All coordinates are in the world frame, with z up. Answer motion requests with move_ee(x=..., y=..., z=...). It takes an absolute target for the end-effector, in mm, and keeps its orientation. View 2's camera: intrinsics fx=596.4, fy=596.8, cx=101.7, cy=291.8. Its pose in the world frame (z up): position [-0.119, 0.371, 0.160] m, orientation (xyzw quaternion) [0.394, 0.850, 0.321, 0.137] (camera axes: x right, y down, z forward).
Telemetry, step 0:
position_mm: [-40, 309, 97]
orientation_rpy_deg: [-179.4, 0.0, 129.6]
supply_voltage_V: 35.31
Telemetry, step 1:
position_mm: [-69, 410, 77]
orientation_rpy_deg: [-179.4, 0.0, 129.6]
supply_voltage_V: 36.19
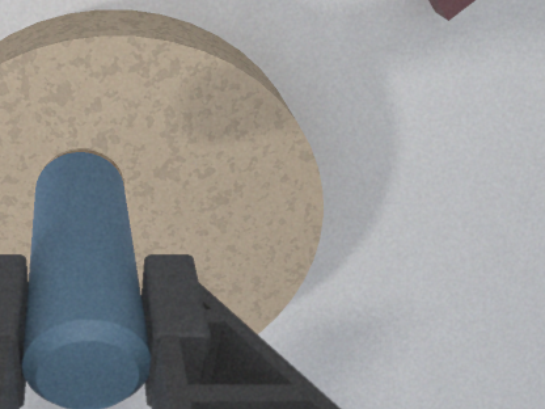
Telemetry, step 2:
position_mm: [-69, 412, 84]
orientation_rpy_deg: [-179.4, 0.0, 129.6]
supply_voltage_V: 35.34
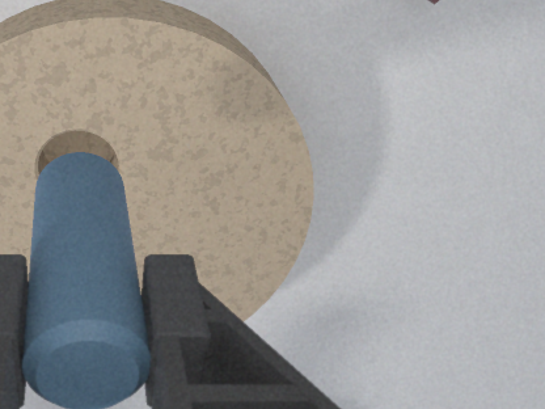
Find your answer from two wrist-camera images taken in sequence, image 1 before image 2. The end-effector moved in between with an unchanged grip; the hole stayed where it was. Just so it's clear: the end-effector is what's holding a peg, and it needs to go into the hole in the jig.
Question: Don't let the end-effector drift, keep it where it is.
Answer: move_ee(x=-69, y=412, z=84)

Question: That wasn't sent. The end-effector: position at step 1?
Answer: [-69, 410, 77]
